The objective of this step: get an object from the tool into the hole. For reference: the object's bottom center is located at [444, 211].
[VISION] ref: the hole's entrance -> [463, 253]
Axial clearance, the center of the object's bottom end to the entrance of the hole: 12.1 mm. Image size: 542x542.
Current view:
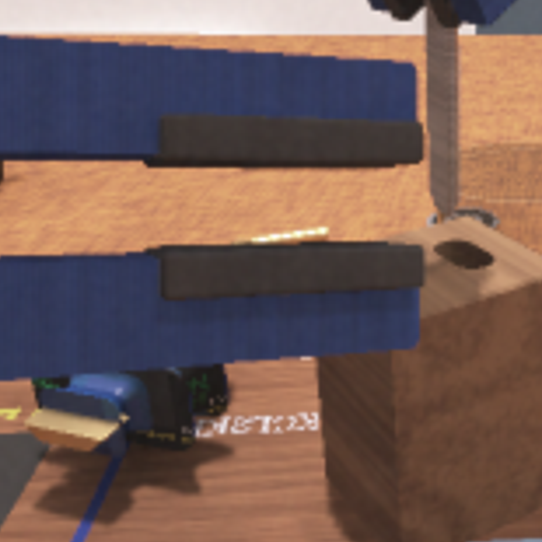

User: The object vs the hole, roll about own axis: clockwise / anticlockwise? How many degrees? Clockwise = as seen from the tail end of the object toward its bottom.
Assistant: Hard to tell from this view: somewhere between 15° clockwise and 20° anticlockwise. I'd look again from closer, or from another side.
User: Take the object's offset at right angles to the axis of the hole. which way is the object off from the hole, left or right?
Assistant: left
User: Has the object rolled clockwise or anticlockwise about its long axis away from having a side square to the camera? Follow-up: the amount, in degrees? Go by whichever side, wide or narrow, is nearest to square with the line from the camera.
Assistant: Can't tell exactly from this view: somewhere between 13° anticlockwise and 47° anticlockwise. A closer look or another angle would help.
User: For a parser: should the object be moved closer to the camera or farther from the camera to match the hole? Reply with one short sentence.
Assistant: It should be moved farther from the camera.
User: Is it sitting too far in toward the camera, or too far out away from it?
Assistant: Too far in toward the camera
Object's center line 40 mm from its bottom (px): [441, 36]
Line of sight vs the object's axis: 66°
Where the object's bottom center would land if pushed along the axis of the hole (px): [445, 259]
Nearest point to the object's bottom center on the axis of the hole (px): [462, 205]
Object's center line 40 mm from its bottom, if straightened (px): [439, 34]
